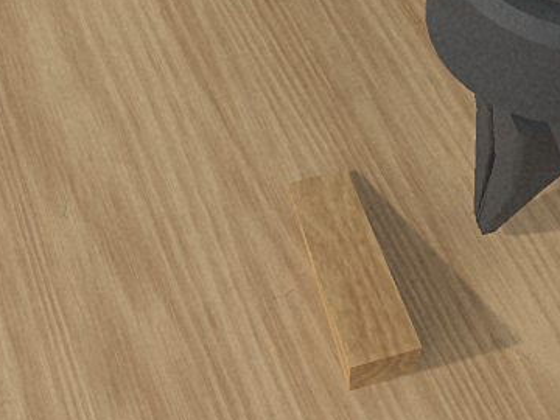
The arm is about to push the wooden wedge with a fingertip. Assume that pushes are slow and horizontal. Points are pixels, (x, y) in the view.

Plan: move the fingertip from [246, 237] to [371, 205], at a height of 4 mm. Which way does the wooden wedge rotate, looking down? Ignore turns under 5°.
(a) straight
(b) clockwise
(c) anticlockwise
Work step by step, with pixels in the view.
In the view, it goes mostly right.
The center of mass is at [356, 291]. Projected to the push's height, it's at [356, 297].
The push's line passes above the center of mass.
Pushing right, above the center of mass, turns it clockwise.
Answer: b
